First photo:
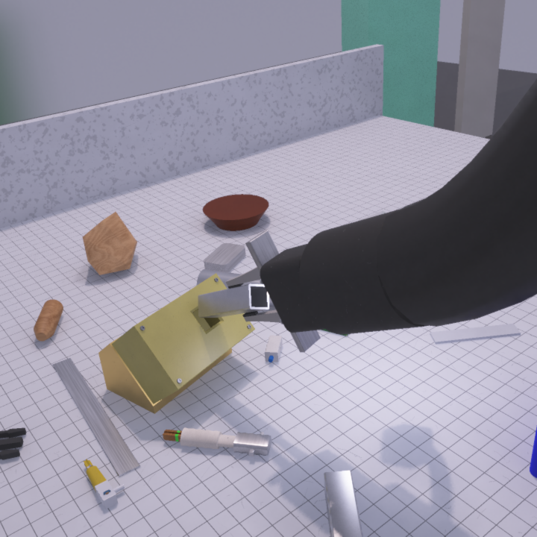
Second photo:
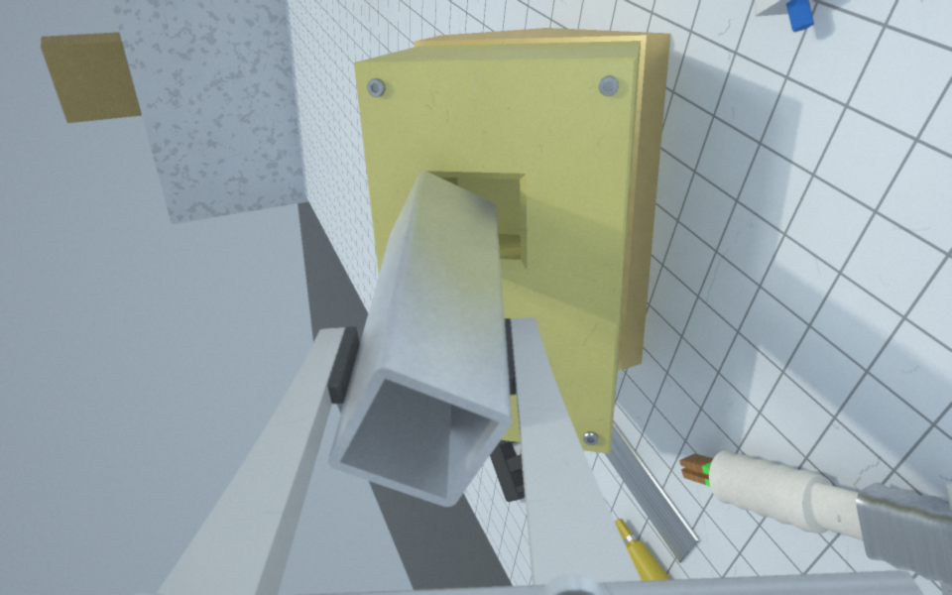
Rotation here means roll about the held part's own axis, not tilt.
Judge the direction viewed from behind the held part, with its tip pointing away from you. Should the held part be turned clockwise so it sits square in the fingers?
No
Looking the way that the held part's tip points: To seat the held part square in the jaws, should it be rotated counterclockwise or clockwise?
Counterclockwise
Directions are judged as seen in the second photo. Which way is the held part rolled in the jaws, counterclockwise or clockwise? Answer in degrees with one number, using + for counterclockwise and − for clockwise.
-30.4
